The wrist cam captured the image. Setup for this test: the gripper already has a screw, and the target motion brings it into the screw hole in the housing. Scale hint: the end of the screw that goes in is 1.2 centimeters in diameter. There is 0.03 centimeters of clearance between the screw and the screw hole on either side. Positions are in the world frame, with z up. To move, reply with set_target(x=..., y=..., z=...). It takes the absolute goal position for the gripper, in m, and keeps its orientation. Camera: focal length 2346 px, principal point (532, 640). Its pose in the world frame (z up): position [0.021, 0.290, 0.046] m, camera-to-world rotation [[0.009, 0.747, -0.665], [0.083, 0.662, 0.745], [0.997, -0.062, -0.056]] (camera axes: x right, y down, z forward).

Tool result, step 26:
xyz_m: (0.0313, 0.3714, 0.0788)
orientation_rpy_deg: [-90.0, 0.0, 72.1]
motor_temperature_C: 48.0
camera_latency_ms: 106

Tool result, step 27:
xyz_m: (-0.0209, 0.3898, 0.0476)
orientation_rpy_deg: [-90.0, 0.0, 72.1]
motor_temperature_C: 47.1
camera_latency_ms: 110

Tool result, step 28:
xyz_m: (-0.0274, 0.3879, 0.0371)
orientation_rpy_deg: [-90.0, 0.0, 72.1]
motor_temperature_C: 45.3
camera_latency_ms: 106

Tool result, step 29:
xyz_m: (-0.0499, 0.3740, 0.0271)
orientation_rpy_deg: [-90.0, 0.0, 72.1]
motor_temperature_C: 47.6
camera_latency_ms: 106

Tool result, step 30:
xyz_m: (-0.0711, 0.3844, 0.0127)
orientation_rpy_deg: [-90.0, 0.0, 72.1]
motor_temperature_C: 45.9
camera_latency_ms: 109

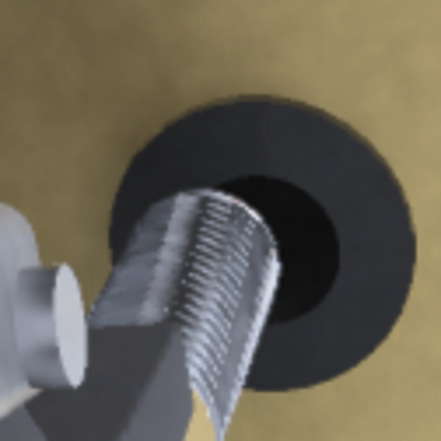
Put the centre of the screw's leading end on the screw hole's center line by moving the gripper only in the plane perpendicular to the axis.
set_target(x=-0.0705, y=0.3863, z=0.0161)
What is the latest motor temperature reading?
45.9 C
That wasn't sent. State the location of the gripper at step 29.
(-0.0499, 0.3740, 0.0271)
